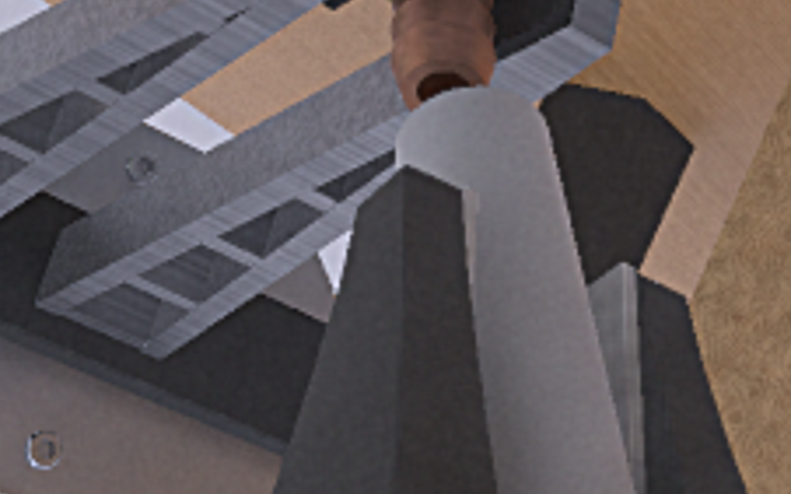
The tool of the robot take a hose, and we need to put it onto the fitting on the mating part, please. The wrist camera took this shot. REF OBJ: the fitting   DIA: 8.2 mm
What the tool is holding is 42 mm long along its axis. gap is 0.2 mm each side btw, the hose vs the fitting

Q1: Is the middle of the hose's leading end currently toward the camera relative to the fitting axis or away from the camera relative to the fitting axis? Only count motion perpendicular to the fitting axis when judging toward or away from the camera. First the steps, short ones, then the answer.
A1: Leading end at x=471, y=143, fitting at x=443, y=90
Gap along the axis ≈ 4.2 mm
Pushed straight on, it lands at x=470, y=104
Its miss has a component of 13.9 px away from the camera
Scale that way ≈ 9.6 px/mm
Offset = 13.9 / 9.6 = 1.4 mm
Final answer: Away
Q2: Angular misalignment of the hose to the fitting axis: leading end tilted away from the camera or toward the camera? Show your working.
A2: If it were straight, the hose would be seen about 46° from end-on
It's seen about 42° from end-on
Its tail end leans 46 - 42 = 4° toward the camera, so its leading end points away from the camera
Final answer: Away
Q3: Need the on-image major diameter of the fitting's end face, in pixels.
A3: 85
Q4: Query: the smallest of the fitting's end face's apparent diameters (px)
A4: 61
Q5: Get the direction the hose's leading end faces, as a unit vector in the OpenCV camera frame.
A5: [-0.06, -0.60, 0.80]
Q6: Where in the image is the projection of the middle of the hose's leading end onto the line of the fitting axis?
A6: x=444, y=130
